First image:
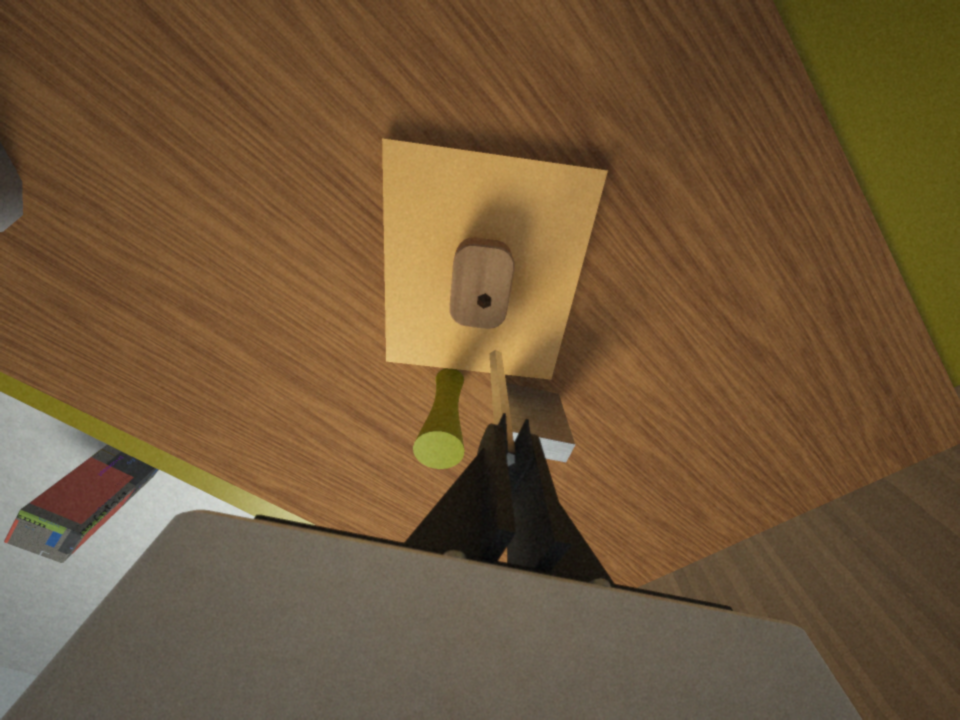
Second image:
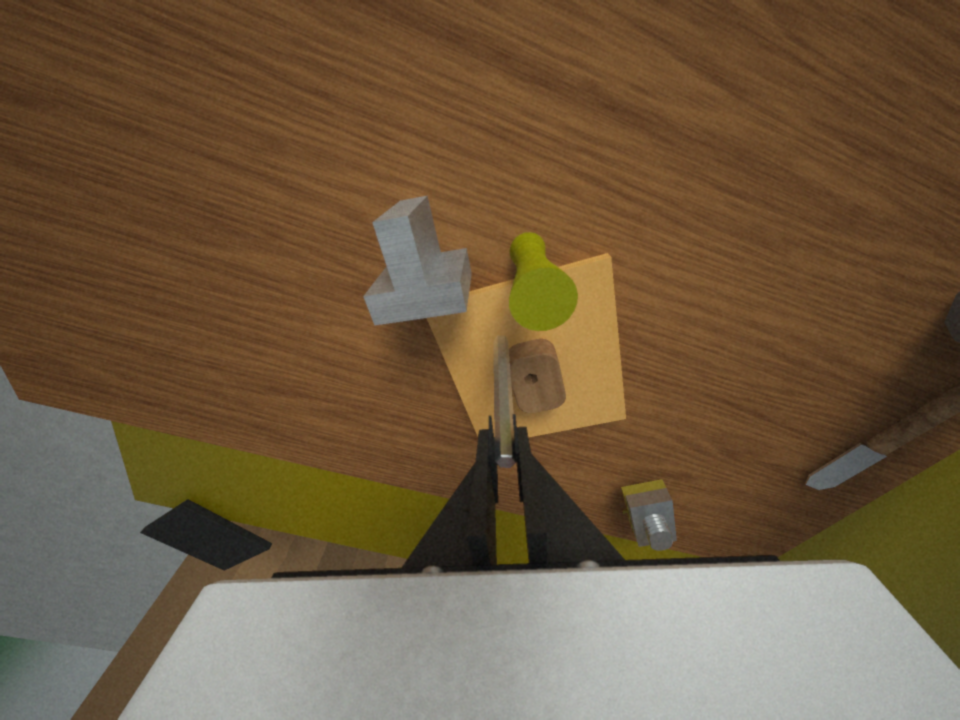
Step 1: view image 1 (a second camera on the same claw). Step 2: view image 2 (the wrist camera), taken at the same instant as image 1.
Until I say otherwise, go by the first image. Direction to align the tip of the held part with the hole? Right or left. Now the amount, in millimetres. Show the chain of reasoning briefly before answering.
Tip at (495, 355), hole at (484, 301)
Gap along the axis ≈ 0.5 mm
Pushed straight in, it lands at (495, 355)
Its miss has a component of 9.1 px right
Scale that way ≈ 1.95 px/mm
Offset = 9.1 / 1.95 = 4.7 mm
Answer: left, 4.7 mm

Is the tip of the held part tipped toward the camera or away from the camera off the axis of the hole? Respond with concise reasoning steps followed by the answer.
Tip at (495, 355)
50 mm back along its center line: (501, 412)
If it were straight, that would be at (499, 415)
The difference has a component of 3.4 px toward the camera
At about 1.94 px/mm, that's 3.4 / 1.94 = 1.8 mm
Its back end leans asin(1.8 / 50) = 2° that way, so its tip points away from the camera
Answer: away

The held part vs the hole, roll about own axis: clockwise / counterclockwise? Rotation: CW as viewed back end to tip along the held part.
counterclockwise

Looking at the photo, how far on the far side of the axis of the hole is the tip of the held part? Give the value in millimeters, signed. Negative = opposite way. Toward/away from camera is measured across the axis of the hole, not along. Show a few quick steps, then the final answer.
The first image: tip at (495, 355), hole at (484, 301)
The second image: tip at (500, 340), hole at (531, 379)
Let g be the gap along the axis, d the offset away from the first image's camera, and s the offset to the right in the first image
s ≈ 4.7 mm
In the first image it looks 28.7 mm out along the axis: 0.35 g + 0.94 d - 0.04 s = 28.7
In the second image it looks -22.2 mm out along the axis: 0.61 g - 0.77 d + 0.2 s = -22.2
Solving: g = 0.6 mm, d = 30.5 mm
Answer: 30.5
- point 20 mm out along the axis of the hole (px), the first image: (484, 317)
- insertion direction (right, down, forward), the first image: [0.01, -0.50, 0.87]
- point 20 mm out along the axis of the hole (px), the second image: (535, 402)
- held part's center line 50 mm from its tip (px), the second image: (503, 408)
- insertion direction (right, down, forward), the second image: [0.03, -0.56, 0.83]
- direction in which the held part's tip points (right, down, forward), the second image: [0.03, -0.59, 0.81]
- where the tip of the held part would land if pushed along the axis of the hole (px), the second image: (500, 339)
